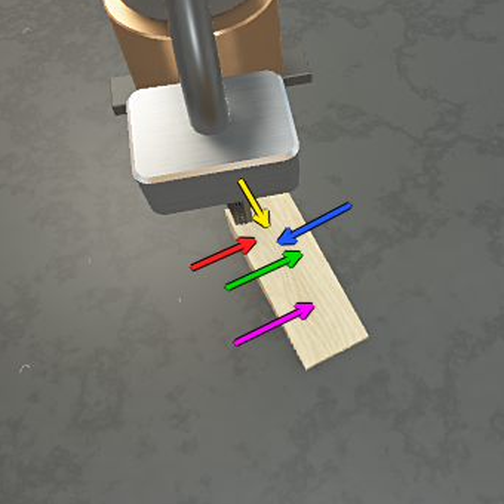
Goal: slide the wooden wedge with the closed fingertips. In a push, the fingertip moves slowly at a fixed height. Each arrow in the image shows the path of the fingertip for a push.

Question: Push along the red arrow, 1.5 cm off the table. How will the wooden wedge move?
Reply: It slides, and turns clockwise by about 10° (seen from above).

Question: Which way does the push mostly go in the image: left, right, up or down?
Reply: right
